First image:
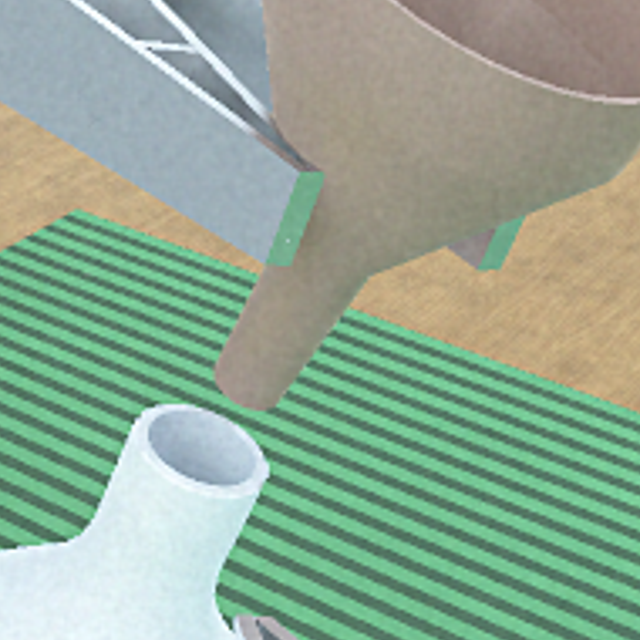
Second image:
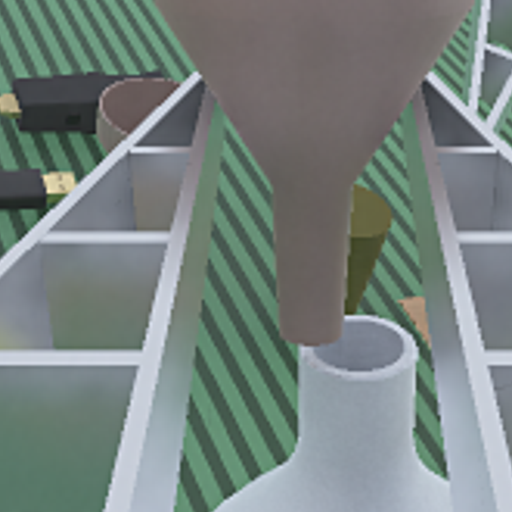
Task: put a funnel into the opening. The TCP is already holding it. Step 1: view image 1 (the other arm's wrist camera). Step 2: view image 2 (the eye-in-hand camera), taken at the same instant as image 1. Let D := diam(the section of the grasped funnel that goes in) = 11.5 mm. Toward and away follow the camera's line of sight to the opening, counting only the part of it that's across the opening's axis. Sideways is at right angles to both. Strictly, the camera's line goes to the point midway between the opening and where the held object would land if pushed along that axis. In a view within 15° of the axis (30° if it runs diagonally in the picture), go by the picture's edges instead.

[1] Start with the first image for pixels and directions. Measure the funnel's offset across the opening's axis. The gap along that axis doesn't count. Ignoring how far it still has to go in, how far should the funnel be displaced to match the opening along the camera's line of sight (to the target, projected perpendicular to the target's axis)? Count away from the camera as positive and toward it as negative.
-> -8.8 mm

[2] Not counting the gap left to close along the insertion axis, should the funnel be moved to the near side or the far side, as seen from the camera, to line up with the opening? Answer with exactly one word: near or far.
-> near

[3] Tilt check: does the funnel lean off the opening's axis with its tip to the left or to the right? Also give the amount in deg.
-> left, 5°

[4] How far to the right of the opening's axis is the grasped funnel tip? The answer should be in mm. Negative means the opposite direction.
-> 1.7

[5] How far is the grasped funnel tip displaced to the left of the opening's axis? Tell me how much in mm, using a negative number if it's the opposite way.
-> -1.7

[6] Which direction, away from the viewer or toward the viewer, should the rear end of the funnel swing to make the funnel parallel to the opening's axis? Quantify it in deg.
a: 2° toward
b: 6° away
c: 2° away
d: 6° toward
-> b

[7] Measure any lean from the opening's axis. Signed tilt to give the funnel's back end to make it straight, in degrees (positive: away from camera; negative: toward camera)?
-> +6°

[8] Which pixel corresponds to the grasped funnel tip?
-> (247, 383)

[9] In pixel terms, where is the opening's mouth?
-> (201, 447)

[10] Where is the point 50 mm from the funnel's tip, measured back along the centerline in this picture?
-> (463, 28)

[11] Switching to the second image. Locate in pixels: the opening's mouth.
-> (358, 344)

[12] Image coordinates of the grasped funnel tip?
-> (310, 332)

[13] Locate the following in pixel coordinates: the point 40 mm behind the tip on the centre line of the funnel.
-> (313, 55)

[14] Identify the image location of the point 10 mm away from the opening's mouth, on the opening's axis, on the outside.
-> (359, 285)

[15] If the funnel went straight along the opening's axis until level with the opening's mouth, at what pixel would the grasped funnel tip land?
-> (310, 365)

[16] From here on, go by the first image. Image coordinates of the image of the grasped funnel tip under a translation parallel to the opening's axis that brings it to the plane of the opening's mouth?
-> (230, 418)

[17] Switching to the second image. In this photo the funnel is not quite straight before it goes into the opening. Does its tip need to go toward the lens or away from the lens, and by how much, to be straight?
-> Away from the lens, 8°
